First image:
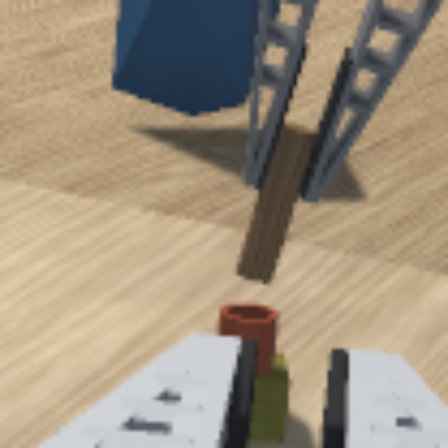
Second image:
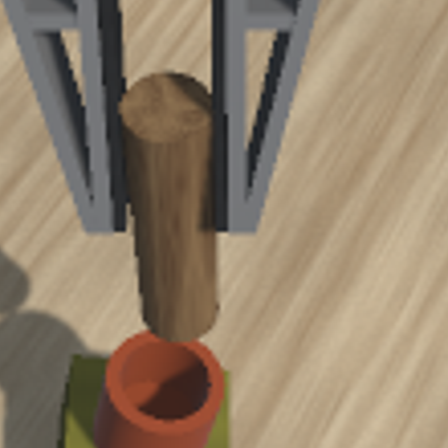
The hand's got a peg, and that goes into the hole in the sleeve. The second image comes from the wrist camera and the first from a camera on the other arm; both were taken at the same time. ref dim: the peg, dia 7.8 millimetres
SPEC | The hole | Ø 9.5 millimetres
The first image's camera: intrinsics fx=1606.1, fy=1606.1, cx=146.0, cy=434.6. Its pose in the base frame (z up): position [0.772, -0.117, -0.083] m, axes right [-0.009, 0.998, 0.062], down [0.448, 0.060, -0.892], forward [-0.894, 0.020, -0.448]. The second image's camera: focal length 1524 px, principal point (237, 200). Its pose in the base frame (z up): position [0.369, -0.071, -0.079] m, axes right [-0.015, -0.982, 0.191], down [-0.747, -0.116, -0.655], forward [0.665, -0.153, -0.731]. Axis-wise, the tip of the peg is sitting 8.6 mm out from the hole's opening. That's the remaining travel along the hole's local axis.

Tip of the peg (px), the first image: (253, 276)
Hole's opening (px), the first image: (249, 311)
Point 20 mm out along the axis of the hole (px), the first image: (257, 218)
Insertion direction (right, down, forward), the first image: [-0.06, 0.93, 0.37]
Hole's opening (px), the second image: (165, 380)
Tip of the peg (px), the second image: (180, 309)
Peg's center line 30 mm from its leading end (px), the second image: (167, 118)
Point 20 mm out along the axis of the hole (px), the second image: (199, 273)
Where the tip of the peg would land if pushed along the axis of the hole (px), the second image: (166, 353)
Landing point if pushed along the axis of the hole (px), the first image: (250, 316)
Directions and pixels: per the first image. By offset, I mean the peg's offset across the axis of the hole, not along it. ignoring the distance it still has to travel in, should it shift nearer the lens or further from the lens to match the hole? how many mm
further from the lens, 3 mm
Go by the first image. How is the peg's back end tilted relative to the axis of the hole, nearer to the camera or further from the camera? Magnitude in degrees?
Further, 1 degree
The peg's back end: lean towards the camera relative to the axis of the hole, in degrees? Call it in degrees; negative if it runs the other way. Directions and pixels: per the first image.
-1
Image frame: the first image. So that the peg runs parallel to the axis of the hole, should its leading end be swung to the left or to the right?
Right
